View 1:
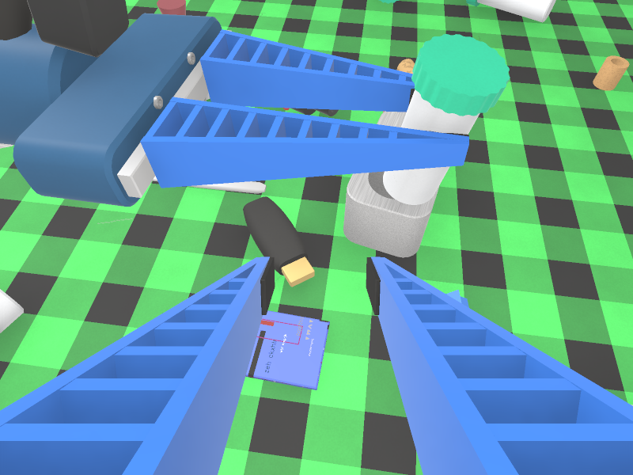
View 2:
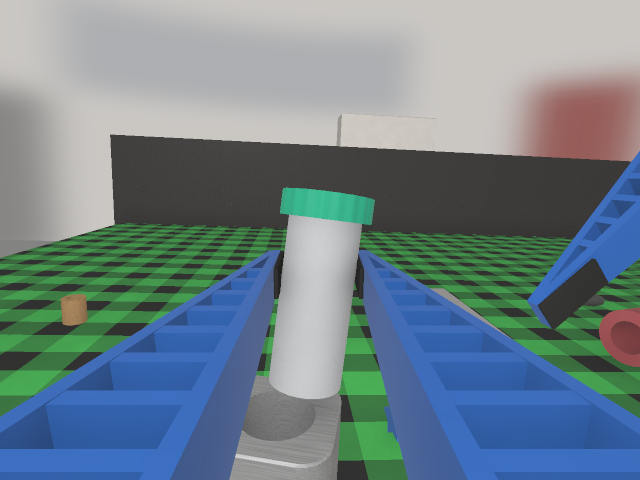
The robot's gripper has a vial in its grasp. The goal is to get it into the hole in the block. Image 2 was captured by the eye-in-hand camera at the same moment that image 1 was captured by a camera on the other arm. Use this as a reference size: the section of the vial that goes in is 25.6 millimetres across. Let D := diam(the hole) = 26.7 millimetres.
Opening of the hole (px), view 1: [394, 179]
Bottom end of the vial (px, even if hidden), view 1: [408, 183]
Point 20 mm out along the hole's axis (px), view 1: [401, 149]
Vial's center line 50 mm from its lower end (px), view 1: [446, 102]
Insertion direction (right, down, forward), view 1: [-0.01, 0.59, 0.81]
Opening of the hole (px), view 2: [276, 413]
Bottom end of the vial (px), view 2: [304, 383]
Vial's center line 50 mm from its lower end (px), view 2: [322, 244]
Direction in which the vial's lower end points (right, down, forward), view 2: [-0.13, 0.99, 0.05]
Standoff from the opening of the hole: 7.4 mm
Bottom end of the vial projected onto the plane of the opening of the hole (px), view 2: [303, 402]
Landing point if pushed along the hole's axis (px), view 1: [406, 194]

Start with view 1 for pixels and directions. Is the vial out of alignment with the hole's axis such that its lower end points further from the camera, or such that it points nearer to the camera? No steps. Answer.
Further

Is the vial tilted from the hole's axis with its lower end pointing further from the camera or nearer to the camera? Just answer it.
Further

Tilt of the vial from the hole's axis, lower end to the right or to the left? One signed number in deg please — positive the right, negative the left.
-7.1

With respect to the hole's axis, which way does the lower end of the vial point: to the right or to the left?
Left

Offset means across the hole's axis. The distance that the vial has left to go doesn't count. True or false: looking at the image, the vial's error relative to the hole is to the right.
True

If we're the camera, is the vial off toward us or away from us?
toward us

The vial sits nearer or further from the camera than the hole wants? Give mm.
Nearer, 8.5 mm.
